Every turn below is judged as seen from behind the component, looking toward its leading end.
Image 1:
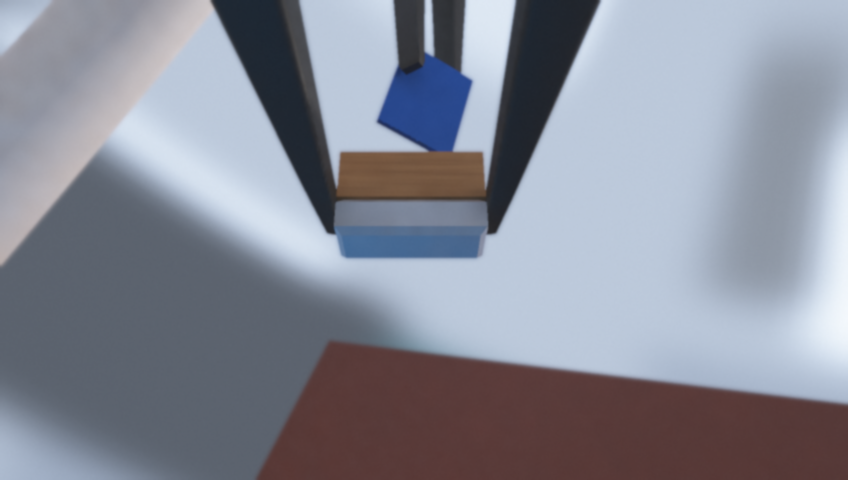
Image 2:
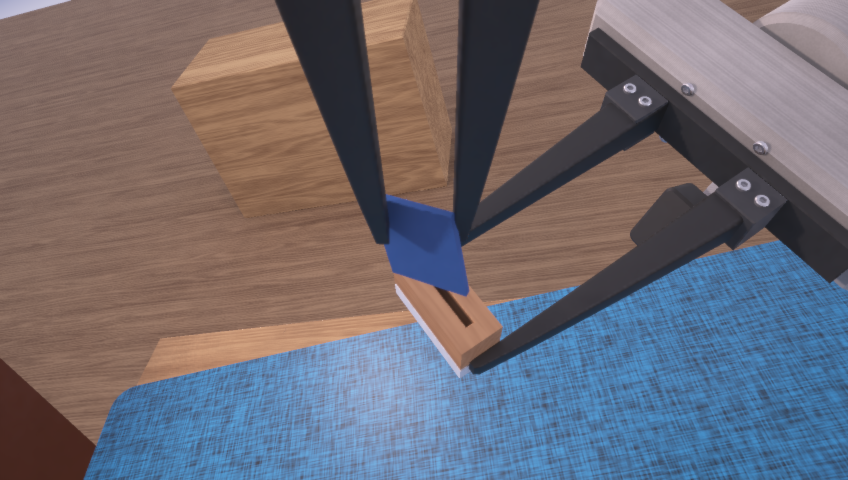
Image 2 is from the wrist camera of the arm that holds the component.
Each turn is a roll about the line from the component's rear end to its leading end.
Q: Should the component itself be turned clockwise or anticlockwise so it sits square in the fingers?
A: anticlockwise
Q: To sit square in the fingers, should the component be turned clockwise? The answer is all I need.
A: no
